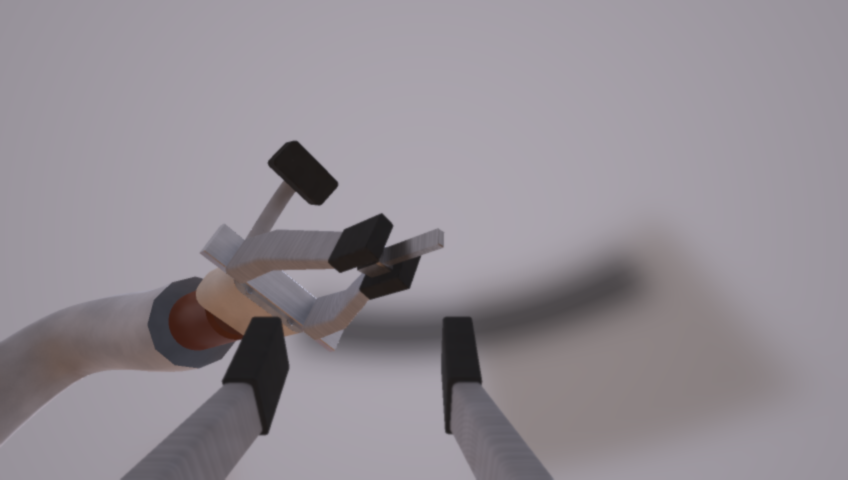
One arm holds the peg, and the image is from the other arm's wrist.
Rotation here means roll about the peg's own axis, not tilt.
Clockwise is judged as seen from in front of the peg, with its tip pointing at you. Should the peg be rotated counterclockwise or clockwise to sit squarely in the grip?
clockwise
